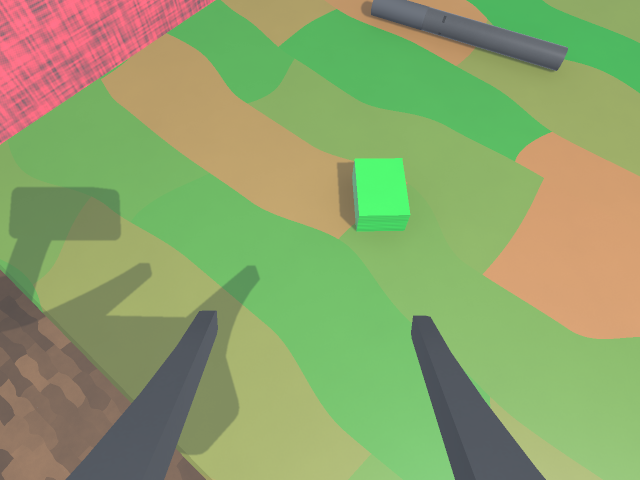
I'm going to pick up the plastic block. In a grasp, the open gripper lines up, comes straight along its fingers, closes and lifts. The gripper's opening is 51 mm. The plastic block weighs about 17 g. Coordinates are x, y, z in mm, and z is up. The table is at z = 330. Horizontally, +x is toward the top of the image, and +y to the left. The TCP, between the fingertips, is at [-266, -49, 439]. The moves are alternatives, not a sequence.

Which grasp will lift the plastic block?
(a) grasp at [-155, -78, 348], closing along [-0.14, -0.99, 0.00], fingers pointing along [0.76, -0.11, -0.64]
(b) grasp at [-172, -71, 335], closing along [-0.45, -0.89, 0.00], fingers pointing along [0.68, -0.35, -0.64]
(a)

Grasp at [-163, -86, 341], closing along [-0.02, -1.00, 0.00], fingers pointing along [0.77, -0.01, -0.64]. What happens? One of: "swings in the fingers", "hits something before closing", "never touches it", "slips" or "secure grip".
secure grip

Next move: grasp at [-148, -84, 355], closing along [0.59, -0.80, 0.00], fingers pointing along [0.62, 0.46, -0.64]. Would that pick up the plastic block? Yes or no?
No

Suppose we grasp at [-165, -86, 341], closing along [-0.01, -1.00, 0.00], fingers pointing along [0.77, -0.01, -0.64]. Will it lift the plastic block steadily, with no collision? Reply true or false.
true

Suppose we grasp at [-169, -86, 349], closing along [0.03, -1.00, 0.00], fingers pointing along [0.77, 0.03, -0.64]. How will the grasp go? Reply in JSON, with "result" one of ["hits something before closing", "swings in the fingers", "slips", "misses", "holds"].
{"result": "slips"}
